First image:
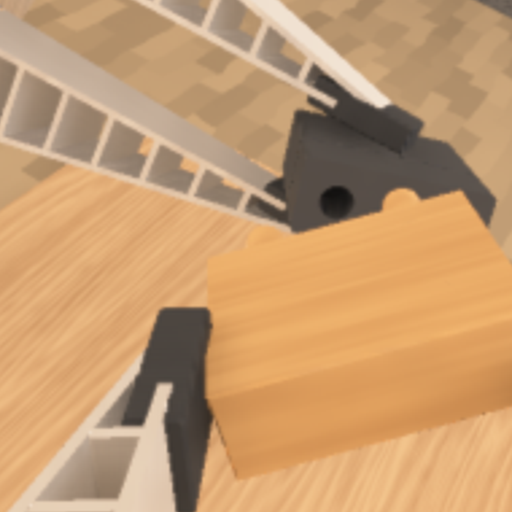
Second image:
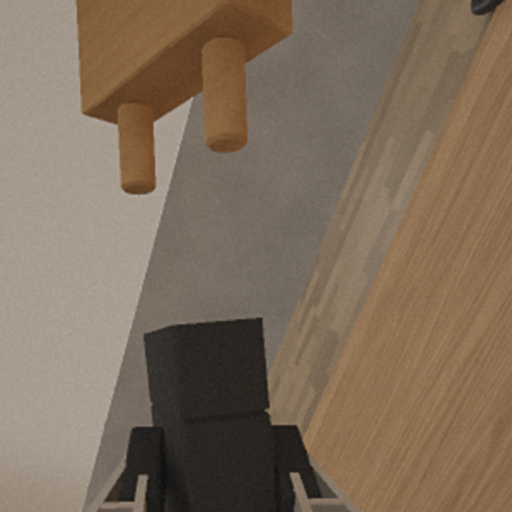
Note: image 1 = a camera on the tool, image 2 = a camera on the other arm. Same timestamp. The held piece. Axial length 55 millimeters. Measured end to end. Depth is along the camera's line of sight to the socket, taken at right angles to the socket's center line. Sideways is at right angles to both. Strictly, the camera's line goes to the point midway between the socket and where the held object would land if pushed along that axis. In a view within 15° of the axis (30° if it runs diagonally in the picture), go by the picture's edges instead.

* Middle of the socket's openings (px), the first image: (394, 214)
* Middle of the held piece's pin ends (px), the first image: (333, 223)
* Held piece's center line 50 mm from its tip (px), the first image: (378, 374)
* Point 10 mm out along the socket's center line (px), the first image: (401, 229)
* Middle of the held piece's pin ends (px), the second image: (178, 170)
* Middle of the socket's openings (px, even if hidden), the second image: (194, 327)
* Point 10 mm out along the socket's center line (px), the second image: (189, 278)
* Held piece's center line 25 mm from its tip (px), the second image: (172, 22)
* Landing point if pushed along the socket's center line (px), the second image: (193, 324)
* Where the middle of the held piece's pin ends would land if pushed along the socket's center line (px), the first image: (322, 181)
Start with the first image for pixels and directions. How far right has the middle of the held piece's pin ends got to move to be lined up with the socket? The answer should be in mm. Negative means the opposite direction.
11.6
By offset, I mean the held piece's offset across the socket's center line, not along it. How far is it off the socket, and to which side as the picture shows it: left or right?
11.6 mm to the left
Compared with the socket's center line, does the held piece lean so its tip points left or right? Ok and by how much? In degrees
0 degrees
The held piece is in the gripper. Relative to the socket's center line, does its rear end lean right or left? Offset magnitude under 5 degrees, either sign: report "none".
none
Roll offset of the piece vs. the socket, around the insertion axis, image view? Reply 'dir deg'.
ccw 27
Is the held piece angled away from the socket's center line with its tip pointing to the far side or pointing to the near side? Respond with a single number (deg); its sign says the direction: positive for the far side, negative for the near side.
-5
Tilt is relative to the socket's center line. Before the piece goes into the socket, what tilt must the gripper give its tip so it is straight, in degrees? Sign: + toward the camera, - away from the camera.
-5°
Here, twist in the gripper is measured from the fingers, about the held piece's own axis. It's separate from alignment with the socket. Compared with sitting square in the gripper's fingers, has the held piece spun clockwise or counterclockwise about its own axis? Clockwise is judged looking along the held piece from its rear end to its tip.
Counterclockwise
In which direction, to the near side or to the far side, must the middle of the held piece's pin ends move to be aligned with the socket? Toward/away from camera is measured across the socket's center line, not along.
Far side
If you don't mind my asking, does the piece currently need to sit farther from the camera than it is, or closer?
farther
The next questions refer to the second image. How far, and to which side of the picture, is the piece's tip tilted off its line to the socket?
3° to the left
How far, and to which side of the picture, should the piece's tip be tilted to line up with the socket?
3° to the right
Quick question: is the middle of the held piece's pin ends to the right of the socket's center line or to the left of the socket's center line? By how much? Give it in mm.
Left, 0.1 mm
